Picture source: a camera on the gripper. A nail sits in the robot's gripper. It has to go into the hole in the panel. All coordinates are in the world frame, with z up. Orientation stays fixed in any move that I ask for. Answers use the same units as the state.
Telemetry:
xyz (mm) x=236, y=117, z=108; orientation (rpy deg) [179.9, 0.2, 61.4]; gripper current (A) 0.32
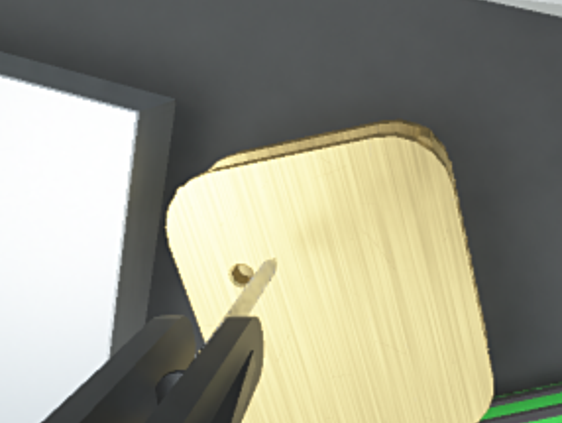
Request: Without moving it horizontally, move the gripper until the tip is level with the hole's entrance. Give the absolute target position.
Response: x=236, y=117, z=101

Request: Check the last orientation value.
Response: [179.9, 0.2, 61.4]
